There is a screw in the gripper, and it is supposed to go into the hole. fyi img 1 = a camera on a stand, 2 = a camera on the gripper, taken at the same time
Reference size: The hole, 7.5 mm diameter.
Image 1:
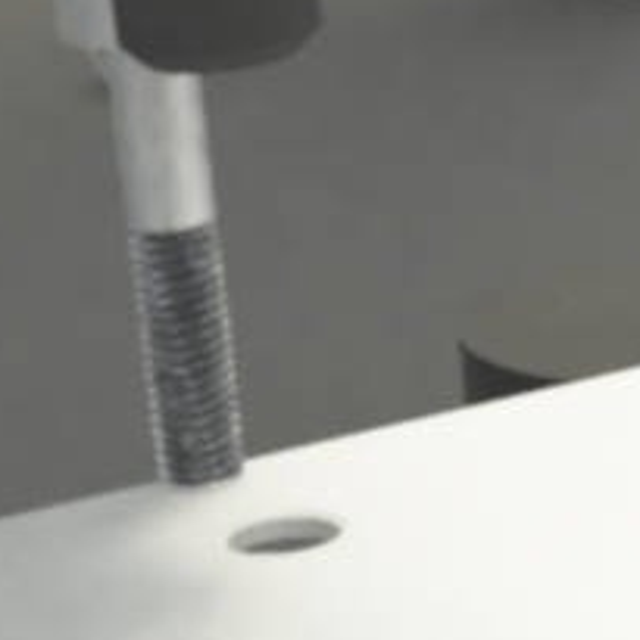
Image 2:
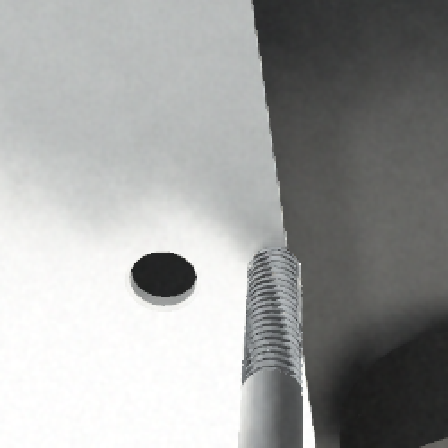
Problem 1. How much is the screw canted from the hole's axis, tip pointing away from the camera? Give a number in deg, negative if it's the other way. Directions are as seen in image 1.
+1

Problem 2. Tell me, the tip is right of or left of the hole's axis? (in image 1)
Left

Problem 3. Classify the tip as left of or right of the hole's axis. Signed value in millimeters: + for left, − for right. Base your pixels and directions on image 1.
+5

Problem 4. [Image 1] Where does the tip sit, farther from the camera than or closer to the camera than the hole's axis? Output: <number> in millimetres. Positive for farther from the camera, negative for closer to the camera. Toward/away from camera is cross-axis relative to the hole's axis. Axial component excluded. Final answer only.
+12

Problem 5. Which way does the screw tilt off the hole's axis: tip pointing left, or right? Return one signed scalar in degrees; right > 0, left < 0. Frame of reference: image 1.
0

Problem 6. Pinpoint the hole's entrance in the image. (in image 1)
(283,531)

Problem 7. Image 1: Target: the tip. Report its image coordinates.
(202,477)

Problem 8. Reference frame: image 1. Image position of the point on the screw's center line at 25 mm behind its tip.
(159,119)

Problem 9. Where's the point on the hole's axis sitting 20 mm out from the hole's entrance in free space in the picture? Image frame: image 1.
(248,235)

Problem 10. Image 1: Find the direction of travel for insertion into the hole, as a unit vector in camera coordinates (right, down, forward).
[0.07, 0.92, 0.39]

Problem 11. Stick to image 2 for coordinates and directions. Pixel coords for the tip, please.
(274,267)

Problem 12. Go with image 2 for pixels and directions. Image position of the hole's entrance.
(163,281)

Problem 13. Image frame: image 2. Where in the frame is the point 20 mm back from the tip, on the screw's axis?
(271,405)

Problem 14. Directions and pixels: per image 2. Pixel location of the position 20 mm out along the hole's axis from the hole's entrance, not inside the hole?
(144,421)

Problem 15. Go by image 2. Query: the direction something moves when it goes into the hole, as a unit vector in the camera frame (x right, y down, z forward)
[0.00, -0.40, 0.92]

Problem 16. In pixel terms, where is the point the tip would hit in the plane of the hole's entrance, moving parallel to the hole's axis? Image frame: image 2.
(274,266)

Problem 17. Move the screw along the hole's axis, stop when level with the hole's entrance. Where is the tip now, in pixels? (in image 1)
(203,480)

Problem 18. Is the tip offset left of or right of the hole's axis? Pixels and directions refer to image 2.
Right

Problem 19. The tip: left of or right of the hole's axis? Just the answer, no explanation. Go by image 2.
Right
